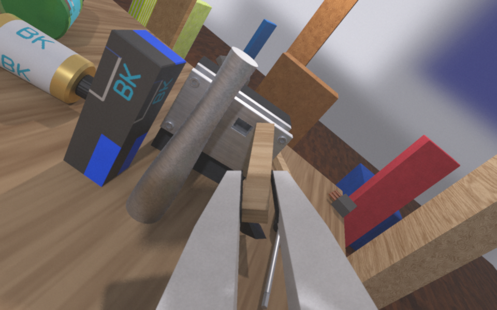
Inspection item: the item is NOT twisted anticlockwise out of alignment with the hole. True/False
False
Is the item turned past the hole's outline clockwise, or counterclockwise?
counterclockwise
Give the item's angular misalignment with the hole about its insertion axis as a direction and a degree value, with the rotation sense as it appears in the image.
anticlockwise 35 deg
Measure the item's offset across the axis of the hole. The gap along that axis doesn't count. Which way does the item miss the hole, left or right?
right
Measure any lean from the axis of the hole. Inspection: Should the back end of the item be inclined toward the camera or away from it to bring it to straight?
The back end should be inclined 5° toward the camera.
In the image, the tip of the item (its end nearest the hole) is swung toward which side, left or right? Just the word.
right
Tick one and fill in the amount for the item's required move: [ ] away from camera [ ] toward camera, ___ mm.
Away from camera, 3 mm
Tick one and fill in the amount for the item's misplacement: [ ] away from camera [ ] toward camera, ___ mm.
Toward camera, 3 mm
